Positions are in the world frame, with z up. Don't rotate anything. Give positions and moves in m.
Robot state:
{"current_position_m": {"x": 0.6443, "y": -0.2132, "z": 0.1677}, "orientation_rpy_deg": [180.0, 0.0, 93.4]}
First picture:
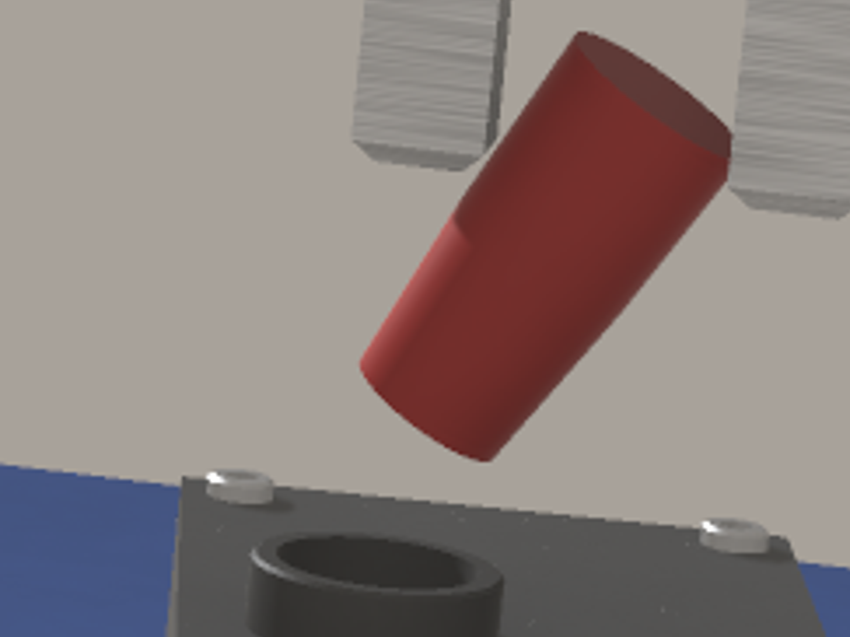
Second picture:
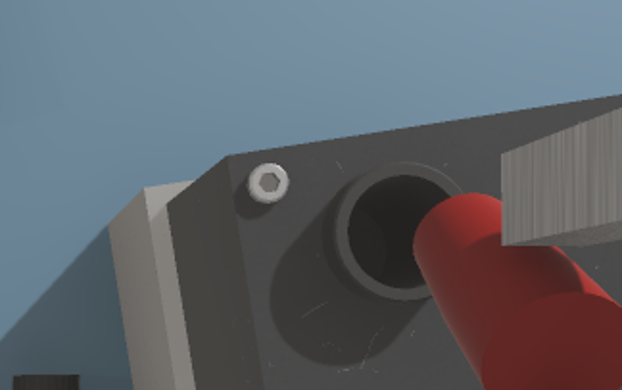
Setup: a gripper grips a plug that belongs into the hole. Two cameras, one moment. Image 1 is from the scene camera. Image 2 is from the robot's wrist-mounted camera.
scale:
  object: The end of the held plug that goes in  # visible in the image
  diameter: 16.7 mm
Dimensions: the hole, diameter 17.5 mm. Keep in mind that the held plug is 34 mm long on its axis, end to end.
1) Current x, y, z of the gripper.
{"x": 0.6443, "y": -0.2132, "z": 0.1677}
